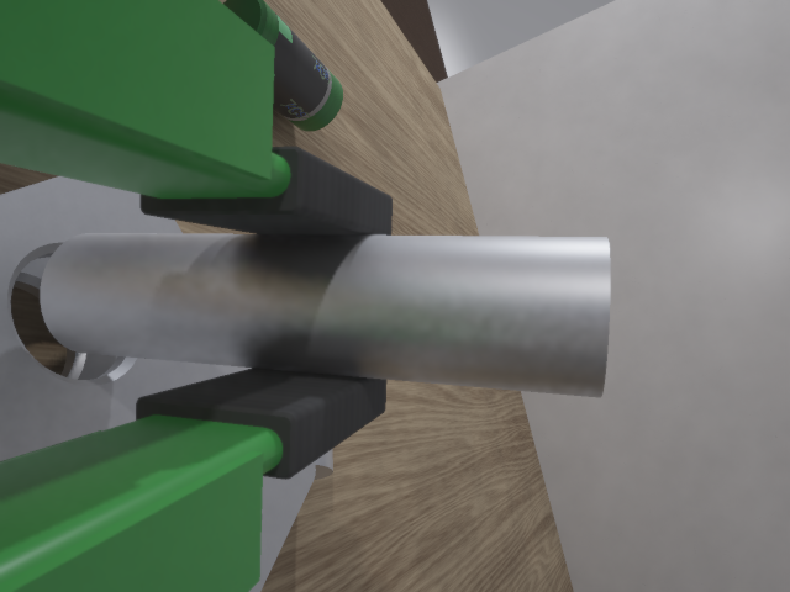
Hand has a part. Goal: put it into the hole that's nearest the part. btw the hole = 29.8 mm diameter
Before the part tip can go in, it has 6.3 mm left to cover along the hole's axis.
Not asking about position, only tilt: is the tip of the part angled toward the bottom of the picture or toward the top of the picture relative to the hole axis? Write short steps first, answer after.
Tip at (93, 293)
50 mm back along its center line: (302, 303)
If it were straight, that would be at (281, 215)
The difference has a component of 89.3 px toward the bottom of the picture
At about 5.32 px/mm, that's 89.3 / 5.32 = 16.8 mm
Its tail end leans asin(16.8 / 50) = 20° that way, so its tip points toward the top of the picture
So: Up

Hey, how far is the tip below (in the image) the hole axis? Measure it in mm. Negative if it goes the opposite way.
-3.1

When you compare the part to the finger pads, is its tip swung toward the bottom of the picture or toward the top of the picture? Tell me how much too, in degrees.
0°
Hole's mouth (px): (83, 312)
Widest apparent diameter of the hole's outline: 137 px
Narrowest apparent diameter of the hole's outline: 111 px
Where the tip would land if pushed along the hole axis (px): (73, 301)
